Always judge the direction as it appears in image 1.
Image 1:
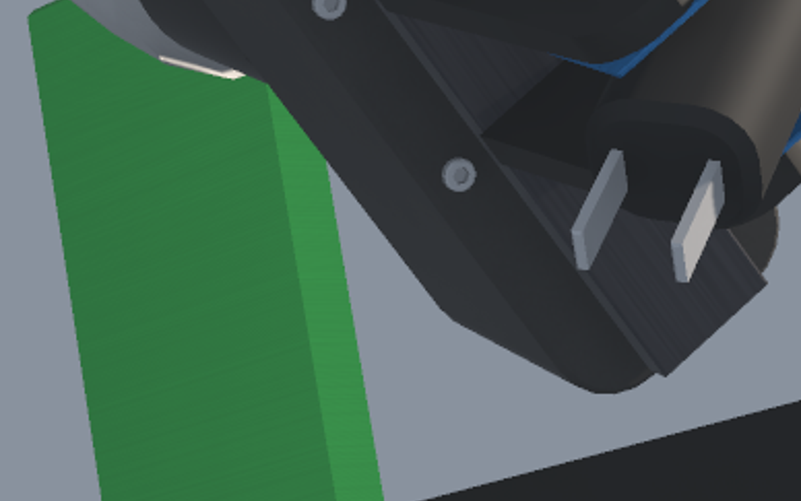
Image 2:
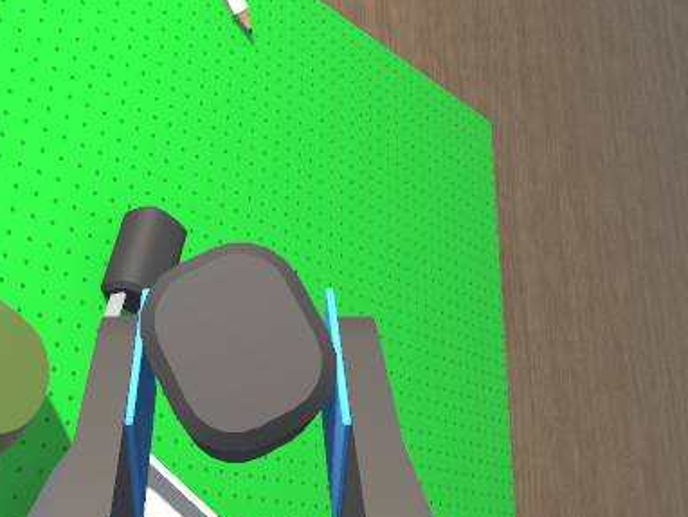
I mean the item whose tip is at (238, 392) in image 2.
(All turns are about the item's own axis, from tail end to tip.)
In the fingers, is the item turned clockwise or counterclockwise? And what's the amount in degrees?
27 deg clockwise
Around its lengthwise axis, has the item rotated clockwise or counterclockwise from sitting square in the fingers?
Clockwise
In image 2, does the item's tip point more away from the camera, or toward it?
Away
